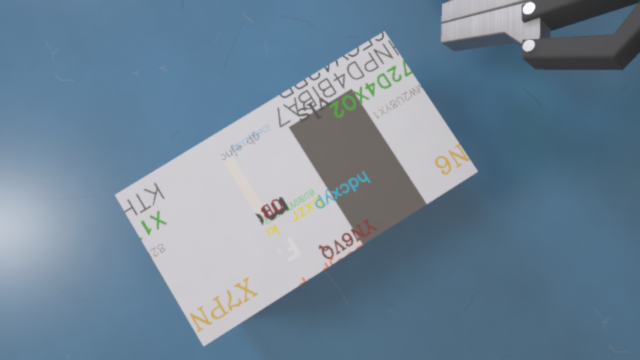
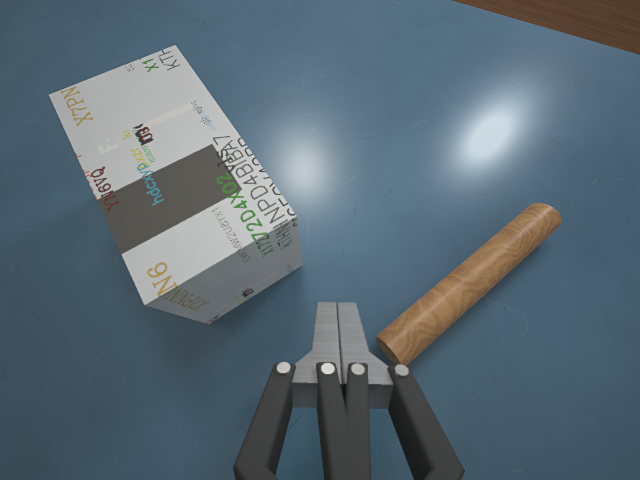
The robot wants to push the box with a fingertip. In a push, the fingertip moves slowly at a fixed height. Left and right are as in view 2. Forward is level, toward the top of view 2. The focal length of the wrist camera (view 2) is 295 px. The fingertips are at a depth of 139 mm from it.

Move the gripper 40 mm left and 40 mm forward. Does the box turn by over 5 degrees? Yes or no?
No
